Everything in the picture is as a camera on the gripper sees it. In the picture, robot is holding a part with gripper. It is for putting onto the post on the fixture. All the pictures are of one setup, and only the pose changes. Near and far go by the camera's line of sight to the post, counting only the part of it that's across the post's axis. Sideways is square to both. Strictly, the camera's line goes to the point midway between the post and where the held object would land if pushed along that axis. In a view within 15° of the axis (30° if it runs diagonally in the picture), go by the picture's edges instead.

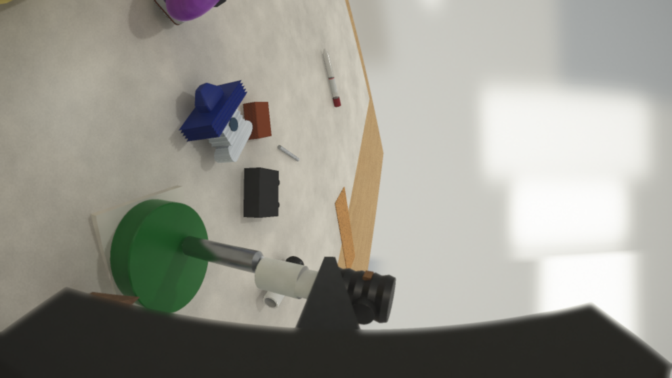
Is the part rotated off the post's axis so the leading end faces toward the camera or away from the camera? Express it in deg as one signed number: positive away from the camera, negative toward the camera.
0
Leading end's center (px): (262, 272)
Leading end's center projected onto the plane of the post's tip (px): (260, 272)

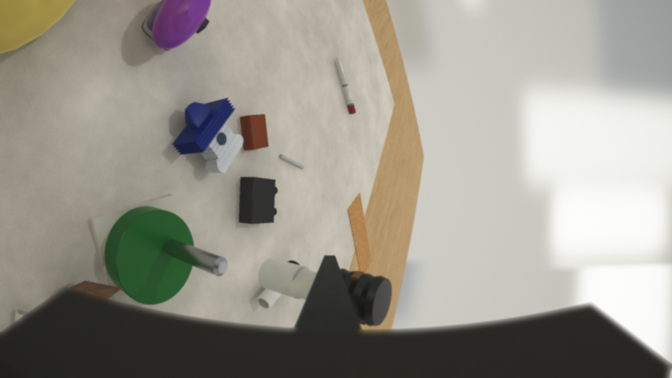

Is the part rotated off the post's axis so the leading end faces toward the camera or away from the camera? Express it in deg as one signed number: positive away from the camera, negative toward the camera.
7

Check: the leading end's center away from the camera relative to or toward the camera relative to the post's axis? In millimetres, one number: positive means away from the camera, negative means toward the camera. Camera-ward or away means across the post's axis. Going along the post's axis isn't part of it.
2.8
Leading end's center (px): (268, 273)
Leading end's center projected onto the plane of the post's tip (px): (229, 260)

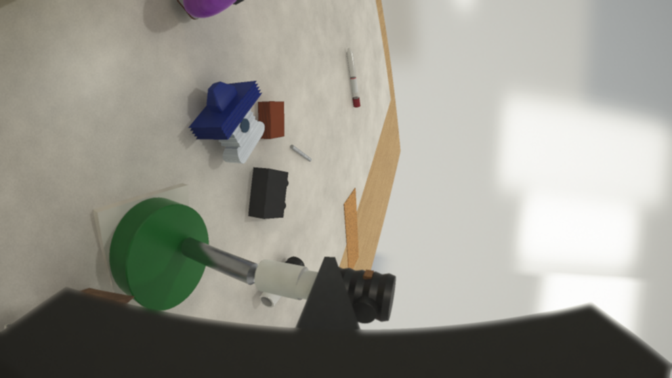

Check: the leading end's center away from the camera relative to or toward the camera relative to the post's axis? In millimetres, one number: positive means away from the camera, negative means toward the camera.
-0.8
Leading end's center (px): (262, 274)
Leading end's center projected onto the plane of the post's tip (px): (256, 272)

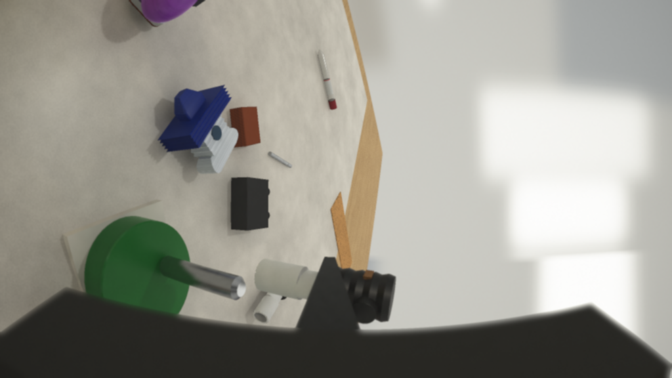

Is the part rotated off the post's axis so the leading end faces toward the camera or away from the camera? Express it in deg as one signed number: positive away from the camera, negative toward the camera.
0

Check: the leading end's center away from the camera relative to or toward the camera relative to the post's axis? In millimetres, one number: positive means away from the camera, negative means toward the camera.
11.9
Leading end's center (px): (262, 274)
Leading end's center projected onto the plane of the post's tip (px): (259, 273)

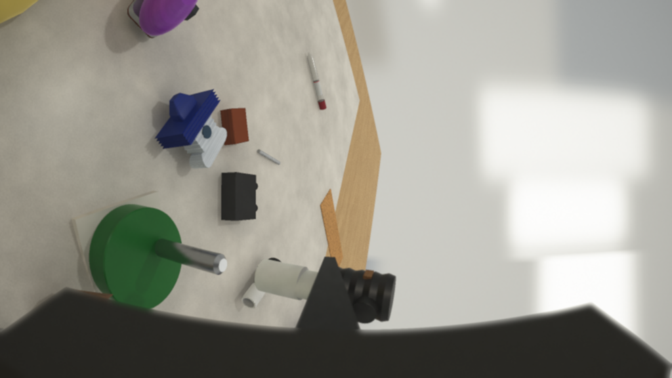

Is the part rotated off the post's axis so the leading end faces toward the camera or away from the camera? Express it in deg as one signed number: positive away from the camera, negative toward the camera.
0

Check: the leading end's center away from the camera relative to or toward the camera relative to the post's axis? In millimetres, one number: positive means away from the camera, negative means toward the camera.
0.0
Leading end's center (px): (262, 274)
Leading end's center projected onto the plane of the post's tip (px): (223, 265)

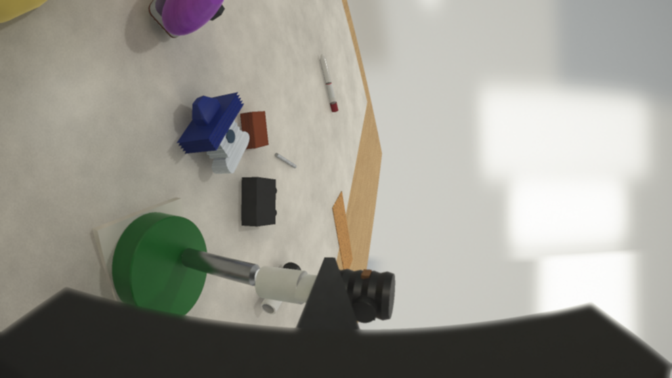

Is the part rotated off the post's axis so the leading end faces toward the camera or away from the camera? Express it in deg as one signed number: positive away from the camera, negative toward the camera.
2

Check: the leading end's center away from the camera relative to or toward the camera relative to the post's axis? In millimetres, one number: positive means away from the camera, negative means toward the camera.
-2.8
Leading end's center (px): (263, 281)
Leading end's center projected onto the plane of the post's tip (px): (254, 279)
